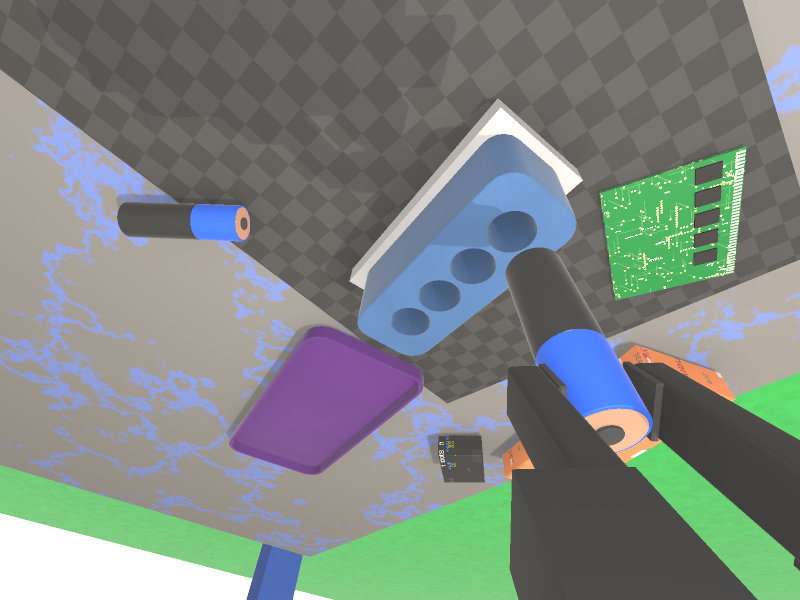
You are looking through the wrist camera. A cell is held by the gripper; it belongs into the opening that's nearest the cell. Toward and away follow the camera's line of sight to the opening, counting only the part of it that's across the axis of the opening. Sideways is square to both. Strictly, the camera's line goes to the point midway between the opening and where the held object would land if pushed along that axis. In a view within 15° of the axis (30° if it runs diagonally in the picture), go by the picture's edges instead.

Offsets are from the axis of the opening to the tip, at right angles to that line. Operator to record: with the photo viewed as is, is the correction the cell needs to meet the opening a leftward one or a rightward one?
Leftward
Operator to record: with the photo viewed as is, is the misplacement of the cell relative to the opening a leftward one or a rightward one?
Rightward
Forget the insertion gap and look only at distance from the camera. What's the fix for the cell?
Move it away from the camera.
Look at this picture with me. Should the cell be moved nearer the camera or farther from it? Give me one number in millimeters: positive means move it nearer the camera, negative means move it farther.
-2.7 mm
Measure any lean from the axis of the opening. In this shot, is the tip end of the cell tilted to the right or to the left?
It's tilted to the left.
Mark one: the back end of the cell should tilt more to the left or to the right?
left
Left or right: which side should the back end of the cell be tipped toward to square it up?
Left
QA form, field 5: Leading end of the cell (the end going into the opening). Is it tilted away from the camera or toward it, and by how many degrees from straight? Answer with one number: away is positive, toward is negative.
3°
